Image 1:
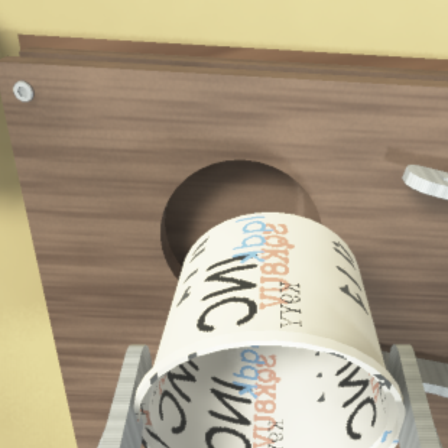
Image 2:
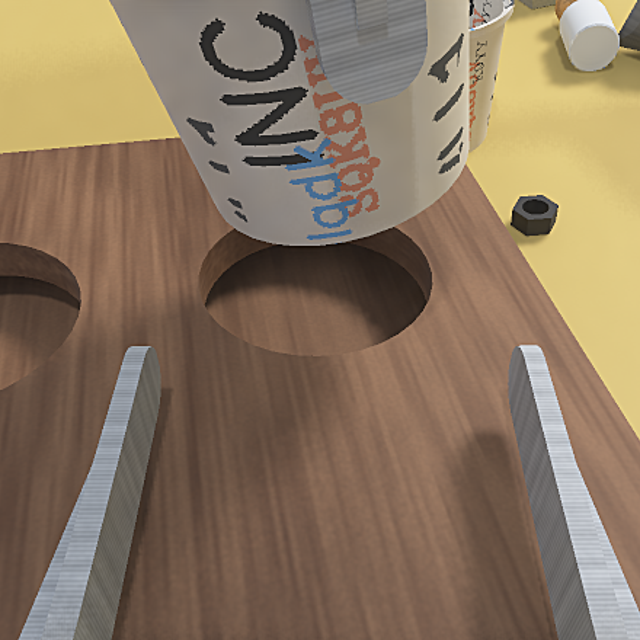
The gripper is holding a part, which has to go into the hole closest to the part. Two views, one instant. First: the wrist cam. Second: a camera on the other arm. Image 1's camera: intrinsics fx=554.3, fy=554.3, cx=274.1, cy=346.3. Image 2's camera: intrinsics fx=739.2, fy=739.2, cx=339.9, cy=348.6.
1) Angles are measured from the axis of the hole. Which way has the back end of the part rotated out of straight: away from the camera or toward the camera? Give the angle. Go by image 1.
Away from the camera, 13.1°

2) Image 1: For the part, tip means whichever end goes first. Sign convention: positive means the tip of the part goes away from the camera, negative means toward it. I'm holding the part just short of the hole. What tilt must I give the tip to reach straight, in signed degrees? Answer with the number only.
13.1

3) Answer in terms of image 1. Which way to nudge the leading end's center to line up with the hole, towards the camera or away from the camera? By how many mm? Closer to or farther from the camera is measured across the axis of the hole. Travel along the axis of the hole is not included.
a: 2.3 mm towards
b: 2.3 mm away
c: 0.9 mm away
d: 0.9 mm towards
b
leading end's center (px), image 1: [270, 286]
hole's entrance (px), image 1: [241, 241]
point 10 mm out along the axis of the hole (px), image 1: [240, 259]
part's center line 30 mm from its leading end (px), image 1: [269, 398]
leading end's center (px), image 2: [338, 160]
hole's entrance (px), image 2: [315, 273]
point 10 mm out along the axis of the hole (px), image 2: [315, 227]
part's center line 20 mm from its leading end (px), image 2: [305, 29]
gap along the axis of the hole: 27.0 mm
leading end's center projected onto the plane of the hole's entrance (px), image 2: [336, 298]
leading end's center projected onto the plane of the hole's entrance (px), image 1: [270, 234]

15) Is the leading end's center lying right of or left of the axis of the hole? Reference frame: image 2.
right

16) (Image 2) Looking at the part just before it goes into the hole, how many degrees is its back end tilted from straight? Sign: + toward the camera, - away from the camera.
+2.7°
